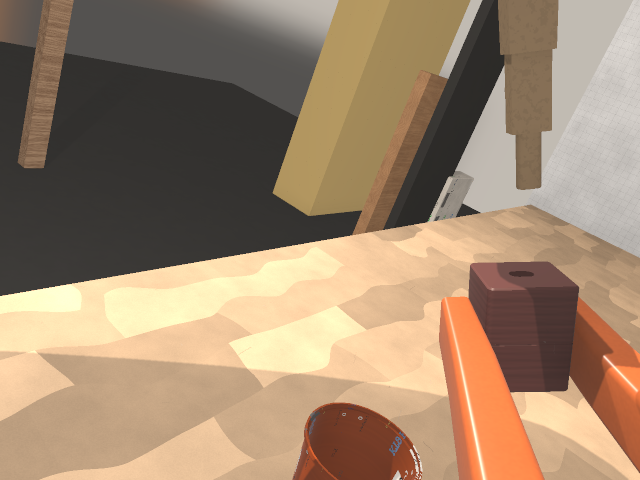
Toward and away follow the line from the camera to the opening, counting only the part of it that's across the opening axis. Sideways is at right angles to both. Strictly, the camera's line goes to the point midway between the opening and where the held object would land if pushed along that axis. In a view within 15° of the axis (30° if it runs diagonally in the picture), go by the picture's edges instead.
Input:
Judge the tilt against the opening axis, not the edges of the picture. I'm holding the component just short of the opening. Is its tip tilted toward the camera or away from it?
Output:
Away from the camera.

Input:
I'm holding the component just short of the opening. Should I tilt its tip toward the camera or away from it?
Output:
Toward the camera.

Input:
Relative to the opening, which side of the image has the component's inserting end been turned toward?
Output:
Right
